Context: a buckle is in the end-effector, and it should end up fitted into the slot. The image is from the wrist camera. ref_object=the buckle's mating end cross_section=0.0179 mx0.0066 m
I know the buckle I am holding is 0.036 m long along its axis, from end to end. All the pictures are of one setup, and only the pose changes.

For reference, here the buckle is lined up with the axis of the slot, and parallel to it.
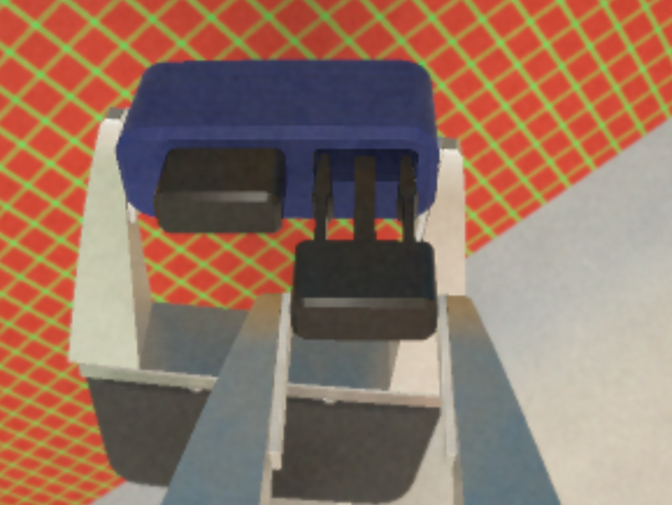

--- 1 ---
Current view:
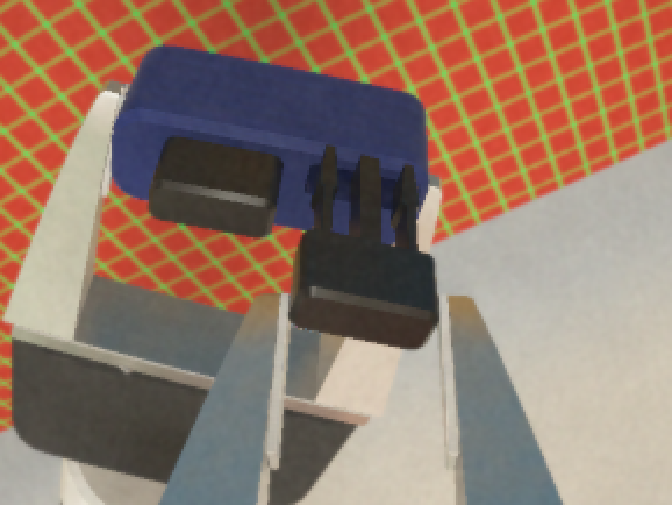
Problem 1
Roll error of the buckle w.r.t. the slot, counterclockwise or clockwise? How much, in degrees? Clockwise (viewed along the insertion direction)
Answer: 3.7° clockwise
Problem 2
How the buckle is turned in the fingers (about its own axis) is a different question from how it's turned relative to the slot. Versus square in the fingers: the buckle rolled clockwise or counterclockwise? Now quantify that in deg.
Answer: 16.7° clockwise
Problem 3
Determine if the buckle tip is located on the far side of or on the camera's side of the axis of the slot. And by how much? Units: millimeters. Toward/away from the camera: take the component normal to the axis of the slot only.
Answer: 6 mm to the camera's side
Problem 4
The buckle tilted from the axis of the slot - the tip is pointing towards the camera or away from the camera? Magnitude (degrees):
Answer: 0.3° towards
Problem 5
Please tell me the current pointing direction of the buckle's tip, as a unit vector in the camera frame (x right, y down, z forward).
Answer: [0.02, -0.71, 0.70]

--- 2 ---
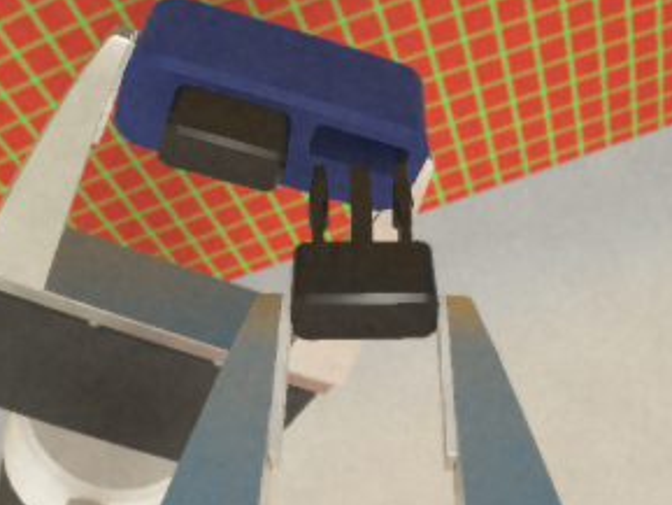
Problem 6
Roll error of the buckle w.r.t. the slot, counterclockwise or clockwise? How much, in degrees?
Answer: 20.1° counterclockwise
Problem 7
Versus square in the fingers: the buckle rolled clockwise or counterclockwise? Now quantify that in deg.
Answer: 0.1° counterclockwise
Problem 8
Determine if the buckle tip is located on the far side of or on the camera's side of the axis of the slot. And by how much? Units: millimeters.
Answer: 0 mm
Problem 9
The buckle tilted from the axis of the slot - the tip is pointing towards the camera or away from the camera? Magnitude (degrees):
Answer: 4.8° away
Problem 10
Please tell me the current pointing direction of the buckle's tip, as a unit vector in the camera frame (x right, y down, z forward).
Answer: [-0.01, -0.65, 0.76]

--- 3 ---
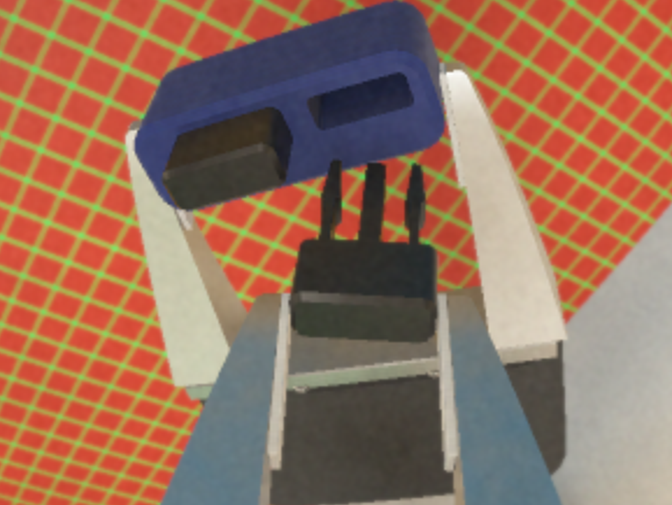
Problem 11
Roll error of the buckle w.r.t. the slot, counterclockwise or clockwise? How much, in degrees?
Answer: 19.2° clockwise
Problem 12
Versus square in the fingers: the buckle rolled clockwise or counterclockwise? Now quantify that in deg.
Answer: 0.0°
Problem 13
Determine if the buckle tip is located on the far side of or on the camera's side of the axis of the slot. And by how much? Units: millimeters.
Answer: 11 mm to the far side
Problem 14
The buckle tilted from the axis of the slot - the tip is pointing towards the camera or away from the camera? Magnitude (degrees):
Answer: 1.1° towards
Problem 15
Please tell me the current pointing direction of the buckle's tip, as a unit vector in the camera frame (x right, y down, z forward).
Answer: [0.08, -0.67, 0.74]

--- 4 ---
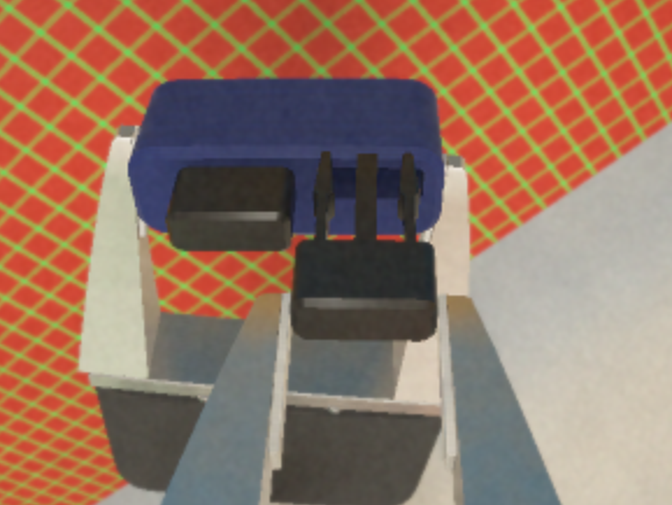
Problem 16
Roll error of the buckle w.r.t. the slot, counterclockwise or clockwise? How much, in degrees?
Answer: 0.0°
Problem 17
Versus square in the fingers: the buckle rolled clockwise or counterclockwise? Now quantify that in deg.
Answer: 0.0°
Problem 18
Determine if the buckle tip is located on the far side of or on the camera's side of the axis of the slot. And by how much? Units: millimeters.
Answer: 5 mm to the camera's side
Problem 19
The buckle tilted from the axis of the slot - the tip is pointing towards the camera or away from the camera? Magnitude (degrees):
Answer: 1.0° towards
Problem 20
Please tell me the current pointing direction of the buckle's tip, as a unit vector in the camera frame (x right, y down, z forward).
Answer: [0.03, -0.72, 0.69]

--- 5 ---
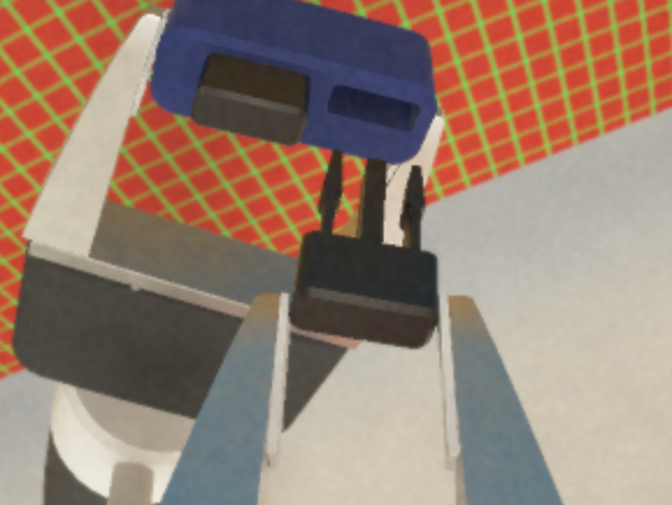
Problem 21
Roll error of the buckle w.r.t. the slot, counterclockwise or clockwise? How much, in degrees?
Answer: 5.8° counterclockwise
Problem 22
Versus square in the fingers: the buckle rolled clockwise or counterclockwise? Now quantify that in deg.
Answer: 11.1° clockwise
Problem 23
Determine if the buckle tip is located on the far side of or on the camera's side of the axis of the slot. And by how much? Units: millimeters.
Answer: 5 mm to the camera's side
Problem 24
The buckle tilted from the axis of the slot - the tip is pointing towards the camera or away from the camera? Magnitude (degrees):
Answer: 1.3° away
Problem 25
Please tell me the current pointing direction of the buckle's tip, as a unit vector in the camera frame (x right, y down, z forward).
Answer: [0.07, -0.69, 0.72]
